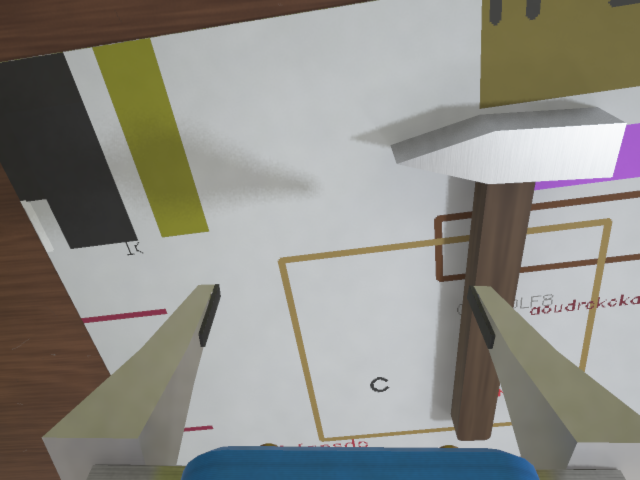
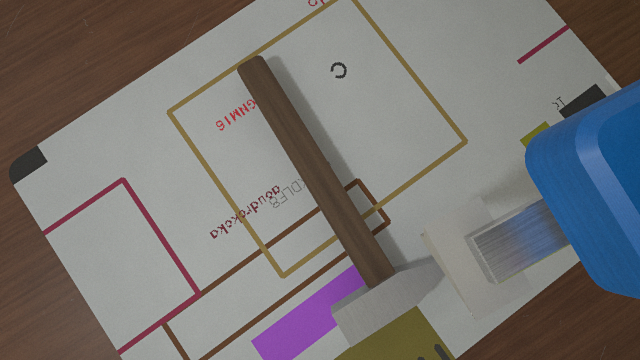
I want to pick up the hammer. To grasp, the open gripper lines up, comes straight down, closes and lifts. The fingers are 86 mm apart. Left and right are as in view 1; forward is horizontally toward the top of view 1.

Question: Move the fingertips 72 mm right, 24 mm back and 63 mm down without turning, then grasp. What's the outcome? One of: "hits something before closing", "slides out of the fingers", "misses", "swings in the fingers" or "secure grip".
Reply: secure grip

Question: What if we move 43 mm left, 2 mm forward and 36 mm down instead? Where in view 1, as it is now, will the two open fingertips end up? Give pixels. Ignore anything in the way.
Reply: (131, 232) and (339, 233)

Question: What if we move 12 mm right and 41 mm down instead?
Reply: (268, 231) and (472, 232)

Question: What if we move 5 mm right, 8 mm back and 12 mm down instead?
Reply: (240, 286) and (468, 288)

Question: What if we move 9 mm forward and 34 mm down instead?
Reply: (234, 220) and (449, 221)
